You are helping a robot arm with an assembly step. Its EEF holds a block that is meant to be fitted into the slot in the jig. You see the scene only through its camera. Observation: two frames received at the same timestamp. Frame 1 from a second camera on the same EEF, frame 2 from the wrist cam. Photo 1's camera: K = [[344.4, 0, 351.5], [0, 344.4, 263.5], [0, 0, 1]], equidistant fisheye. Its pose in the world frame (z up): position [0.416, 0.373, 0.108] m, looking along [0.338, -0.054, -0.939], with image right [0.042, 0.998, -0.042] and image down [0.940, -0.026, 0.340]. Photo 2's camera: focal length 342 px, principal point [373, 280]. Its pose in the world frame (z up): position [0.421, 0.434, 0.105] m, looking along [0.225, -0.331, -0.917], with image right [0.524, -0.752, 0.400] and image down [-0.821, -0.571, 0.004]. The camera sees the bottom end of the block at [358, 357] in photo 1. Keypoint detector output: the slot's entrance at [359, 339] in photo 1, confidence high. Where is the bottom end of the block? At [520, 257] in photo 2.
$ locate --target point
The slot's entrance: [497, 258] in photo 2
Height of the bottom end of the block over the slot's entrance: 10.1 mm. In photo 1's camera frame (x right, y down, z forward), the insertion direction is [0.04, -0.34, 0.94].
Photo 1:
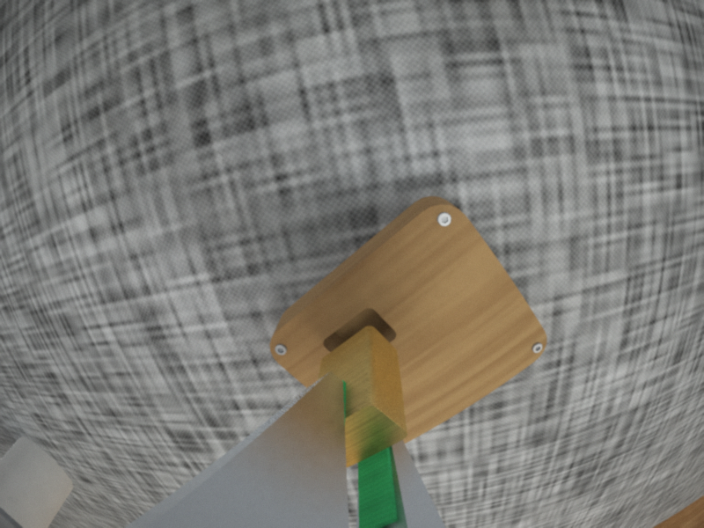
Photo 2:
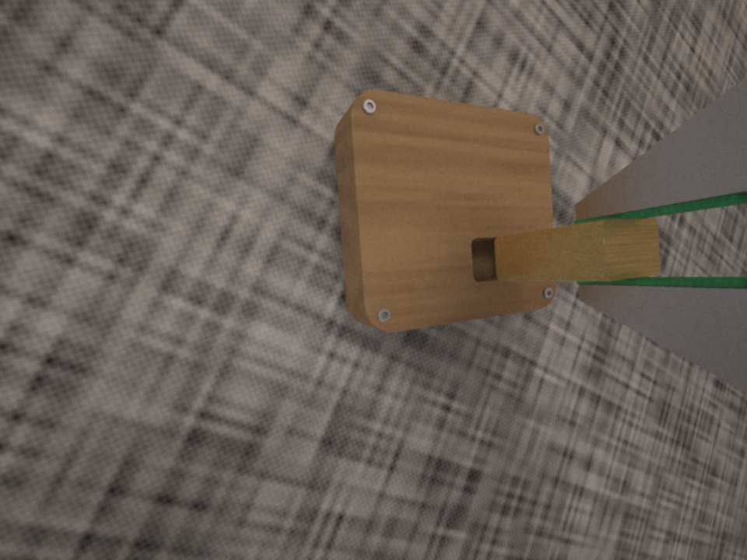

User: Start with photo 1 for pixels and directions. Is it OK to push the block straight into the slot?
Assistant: Yes. It's lined up and straight, so guide it straight in.
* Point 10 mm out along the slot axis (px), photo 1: [358, 357]
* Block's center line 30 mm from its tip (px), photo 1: [355, 434]
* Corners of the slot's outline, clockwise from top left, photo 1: [320, 342], [369, 305], [399, 335], [350, 370]
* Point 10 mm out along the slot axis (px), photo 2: [520, 256]
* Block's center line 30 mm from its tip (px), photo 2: [624, 249]
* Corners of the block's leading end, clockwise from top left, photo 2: [494, 236], [542, 234], [544, 276], [496, 281]
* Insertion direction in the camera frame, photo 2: [-0.40, 0.00, 0.92]
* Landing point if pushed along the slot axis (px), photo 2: [496, 258]
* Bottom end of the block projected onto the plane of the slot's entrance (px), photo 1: [359, 339]
